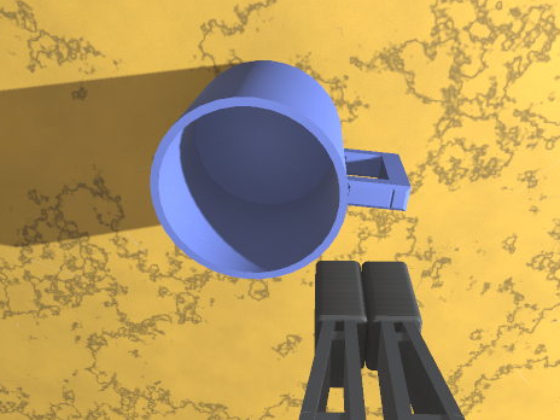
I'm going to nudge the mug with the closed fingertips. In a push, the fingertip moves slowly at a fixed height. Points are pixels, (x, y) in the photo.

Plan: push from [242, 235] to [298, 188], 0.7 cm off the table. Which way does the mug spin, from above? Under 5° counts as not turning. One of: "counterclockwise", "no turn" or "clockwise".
counterclockwise
